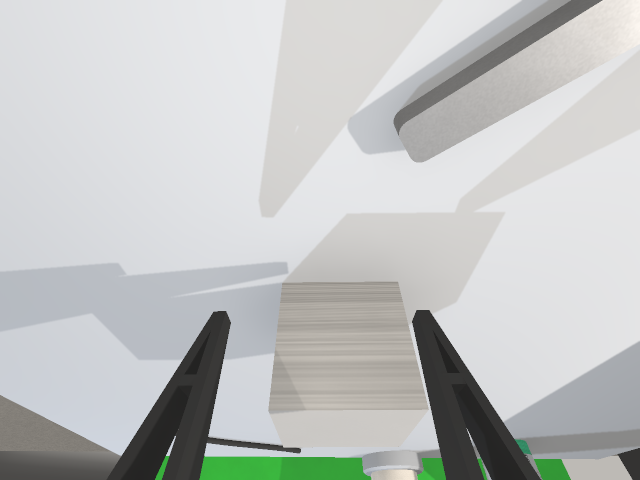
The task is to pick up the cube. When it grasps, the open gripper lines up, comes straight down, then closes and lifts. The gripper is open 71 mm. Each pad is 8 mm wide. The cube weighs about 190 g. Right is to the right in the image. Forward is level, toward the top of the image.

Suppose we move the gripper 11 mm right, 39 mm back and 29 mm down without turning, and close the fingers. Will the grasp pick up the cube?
Yes.

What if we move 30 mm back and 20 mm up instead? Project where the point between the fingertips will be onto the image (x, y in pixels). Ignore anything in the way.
(321, 400)

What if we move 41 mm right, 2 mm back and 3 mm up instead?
(428, 324)
